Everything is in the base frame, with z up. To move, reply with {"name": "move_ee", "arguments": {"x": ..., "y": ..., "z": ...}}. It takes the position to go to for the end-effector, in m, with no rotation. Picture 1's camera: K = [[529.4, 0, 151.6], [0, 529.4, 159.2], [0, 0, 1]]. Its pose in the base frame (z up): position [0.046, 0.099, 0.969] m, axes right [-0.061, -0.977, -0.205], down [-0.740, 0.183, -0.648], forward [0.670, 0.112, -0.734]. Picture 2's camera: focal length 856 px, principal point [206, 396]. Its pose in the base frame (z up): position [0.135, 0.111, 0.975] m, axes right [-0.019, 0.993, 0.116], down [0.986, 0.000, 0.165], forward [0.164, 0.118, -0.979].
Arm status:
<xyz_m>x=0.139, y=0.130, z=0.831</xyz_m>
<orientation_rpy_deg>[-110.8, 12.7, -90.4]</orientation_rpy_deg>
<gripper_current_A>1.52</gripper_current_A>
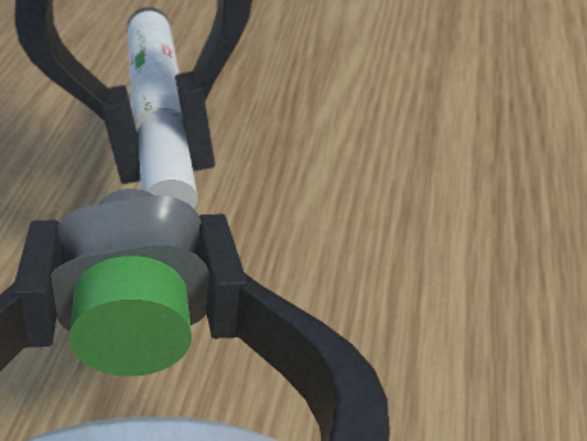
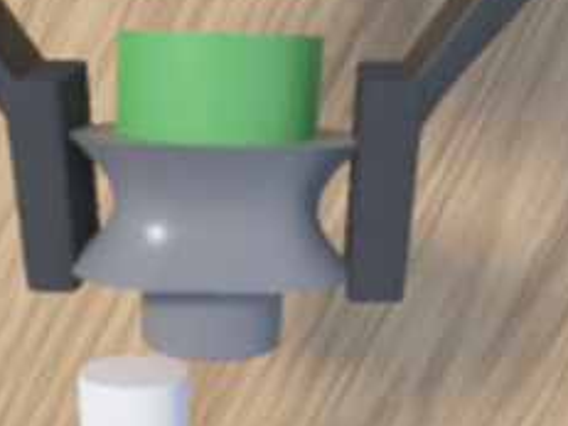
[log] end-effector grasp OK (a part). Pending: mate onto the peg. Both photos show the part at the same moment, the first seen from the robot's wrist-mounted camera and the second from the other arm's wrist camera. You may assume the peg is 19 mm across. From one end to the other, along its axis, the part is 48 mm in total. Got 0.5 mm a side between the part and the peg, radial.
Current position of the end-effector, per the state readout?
x=0.139, y=0.130, z=0.831

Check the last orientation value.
[-110.8, 12.7, -90.4]
